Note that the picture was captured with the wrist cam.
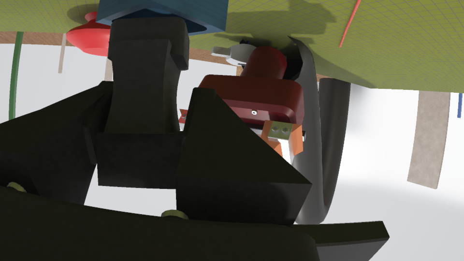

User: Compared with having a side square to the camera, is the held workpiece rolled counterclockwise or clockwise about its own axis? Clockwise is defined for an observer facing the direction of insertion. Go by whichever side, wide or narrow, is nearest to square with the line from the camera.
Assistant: Counterclockwise
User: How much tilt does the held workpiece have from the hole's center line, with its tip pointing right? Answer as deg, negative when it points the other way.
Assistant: -3
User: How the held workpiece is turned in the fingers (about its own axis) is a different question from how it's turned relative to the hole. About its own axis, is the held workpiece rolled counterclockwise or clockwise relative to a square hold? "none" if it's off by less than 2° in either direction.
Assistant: none
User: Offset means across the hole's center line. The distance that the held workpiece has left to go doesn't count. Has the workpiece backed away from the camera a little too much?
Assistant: No
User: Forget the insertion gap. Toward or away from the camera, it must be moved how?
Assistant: Away from the camera
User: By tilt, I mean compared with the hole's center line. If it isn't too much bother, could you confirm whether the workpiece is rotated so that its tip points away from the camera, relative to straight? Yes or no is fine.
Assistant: Yes
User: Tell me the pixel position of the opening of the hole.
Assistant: (158, 24)
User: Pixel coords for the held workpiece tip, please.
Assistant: (153, 30)
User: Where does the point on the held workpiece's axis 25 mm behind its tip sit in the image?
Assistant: (149, 94)
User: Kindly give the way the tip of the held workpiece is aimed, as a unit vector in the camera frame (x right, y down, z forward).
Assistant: [0.01, -1.00, -0.02]
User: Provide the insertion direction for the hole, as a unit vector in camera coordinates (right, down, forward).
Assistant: [0.10, -0.99, -0.10]
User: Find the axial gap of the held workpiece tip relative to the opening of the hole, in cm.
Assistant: 0.33
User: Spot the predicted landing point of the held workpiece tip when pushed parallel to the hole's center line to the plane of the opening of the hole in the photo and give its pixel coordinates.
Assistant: (154, 22)
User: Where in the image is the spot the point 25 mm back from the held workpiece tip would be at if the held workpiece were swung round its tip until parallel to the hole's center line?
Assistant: (145, 94)
